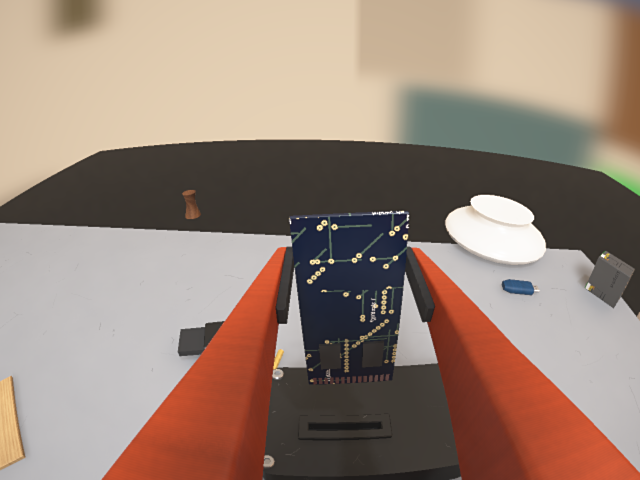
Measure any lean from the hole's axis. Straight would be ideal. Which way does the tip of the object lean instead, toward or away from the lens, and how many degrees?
Toward the lens, 3°
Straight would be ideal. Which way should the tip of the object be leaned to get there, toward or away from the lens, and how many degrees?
Away from the lens, 3°
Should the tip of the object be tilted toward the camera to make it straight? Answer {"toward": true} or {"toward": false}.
{"toward": false}
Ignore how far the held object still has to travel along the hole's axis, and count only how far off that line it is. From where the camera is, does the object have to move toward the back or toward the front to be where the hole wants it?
front
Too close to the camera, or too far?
Too far.
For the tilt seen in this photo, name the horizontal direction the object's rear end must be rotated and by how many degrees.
Right, 4°
